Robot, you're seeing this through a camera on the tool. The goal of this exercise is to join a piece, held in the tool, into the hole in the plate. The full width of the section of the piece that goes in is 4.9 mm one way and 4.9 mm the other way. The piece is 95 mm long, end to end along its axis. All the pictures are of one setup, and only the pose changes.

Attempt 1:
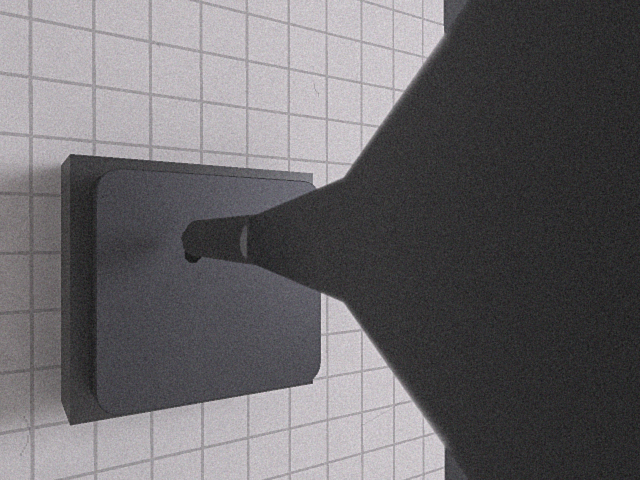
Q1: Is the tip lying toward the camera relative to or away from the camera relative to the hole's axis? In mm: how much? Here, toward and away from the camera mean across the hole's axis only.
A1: toward, 5 mm
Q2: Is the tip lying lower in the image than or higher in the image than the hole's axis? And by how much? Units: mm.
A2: higher, 5 mm
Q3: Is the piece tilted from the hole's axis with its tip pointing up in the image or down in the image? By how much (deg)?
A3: up, 0.5°

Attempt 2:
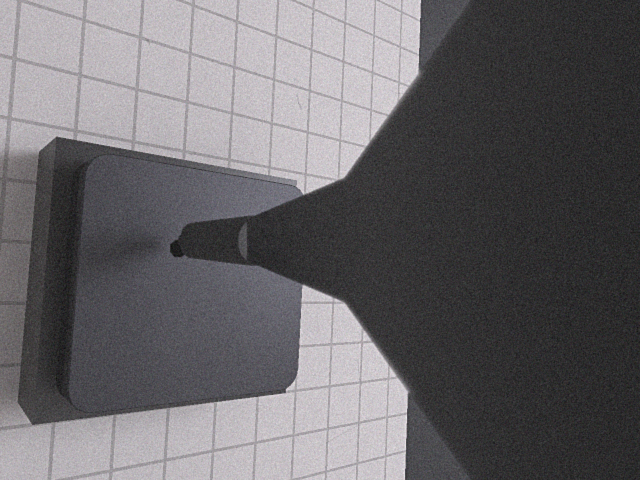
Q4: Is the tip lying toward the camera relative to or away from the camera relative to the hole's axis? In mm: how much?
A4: toward, 1 mm
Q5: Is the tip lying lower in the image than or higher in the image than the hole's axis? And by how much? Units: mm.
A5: higher, 2 mm
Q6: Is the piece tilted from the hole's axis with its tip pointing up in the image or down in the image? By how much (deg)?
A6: up, 1.1°

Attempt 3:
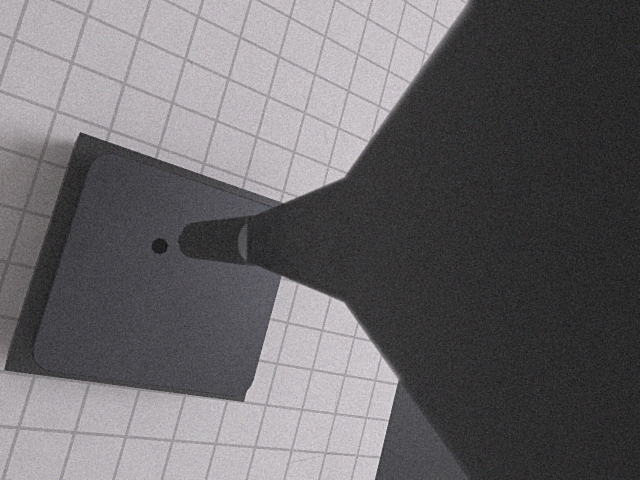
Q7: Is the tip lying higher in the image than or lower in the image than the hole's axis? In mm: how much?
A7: higher, 3 mm
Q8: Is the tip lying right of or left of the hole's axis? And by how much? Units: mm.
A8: right, 1 mm
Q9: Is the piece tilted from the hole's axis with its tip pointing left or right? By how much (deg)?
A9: left, 2.9°

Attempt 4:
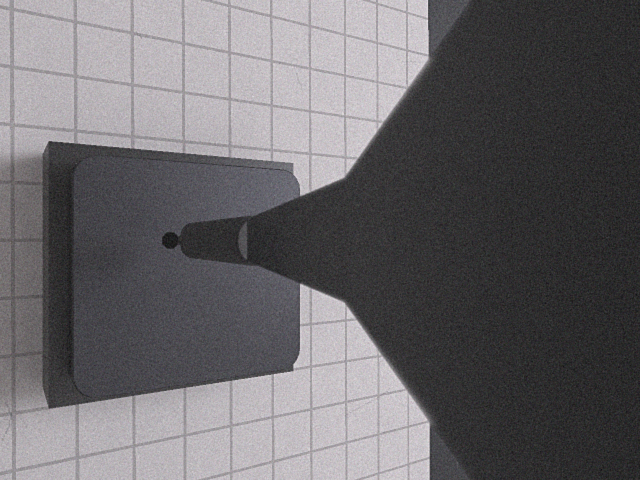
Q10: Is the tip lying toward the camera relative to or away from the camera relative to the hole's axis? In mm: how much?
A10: 0 mm
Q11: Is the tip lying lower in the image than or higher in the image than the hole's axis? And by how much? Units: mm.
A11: 0 mm
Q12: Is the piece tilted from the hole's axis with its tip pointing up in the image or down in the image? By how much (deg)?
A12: 0.0°

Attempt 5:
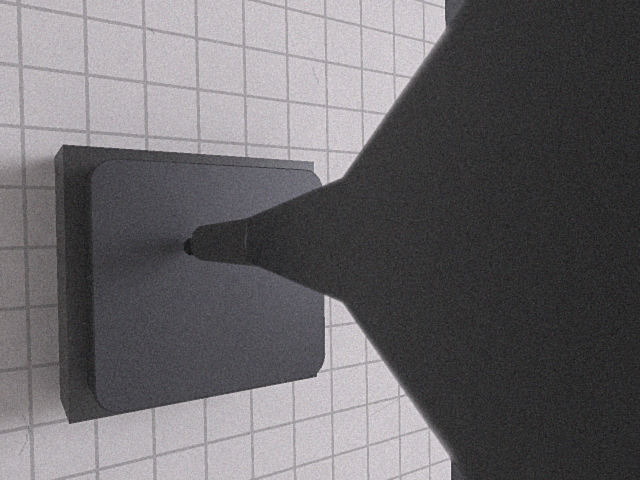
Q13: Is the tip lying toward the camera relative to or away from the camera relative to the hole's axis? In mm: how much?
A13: 0 mm
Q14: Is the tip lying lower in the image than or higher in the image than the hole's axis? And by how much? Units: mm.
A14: higher, 1 mm
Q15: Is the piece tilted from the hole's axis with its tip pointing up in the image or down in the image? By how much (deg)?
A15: down, 1.0°

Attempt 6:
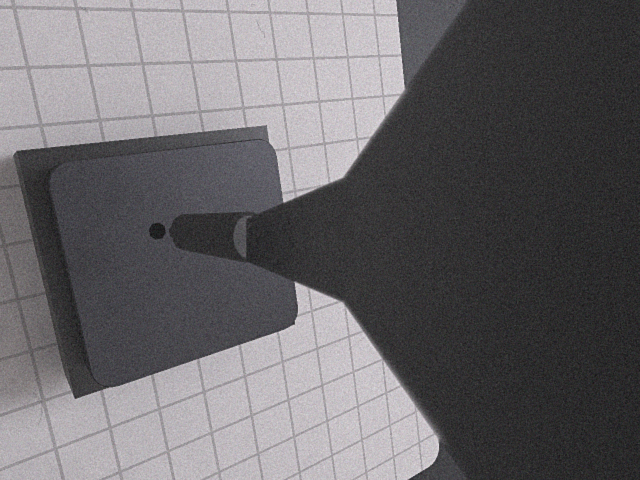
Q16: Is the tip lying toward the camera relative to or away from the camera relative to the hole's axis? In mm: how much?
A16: toward, 1 mm
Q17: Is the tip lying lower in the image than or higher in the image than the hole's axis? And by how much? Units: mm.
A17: higher, 1 mm
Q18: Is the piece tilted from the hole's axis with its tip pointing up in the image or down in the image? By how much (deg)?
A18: down, 2.9°

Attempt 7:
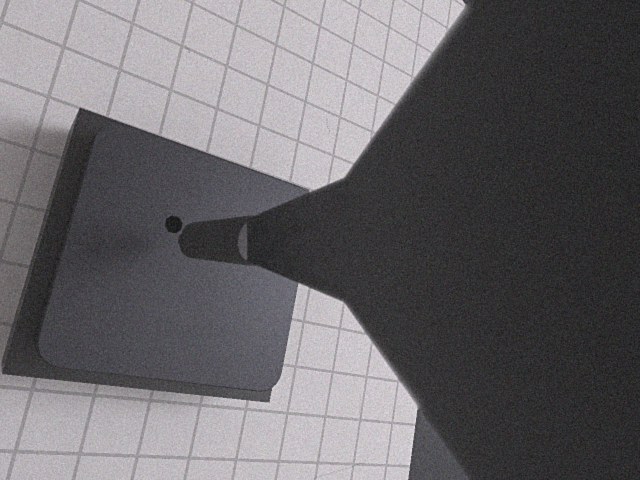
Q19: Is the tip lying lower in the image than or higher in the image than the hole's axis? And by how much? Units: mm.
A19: lower, 6 mm
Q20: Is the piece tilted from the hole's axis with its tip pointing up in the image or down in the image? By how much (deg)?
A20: up, 4.1°

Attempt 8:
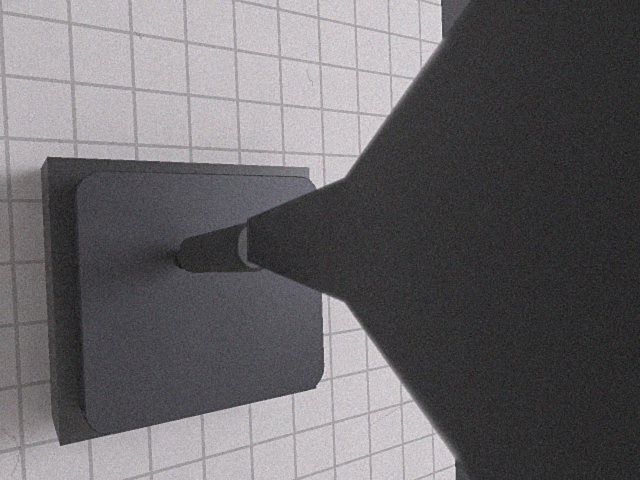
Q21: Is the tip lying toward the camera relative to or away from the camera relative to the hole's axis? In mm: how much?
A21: 0 mm
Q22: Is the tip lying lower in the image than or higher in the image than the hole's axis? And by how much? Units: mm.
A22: higher, 1 mm
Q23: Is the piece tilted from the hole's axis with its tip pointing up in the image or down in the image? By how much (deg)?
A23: down, 4.0°
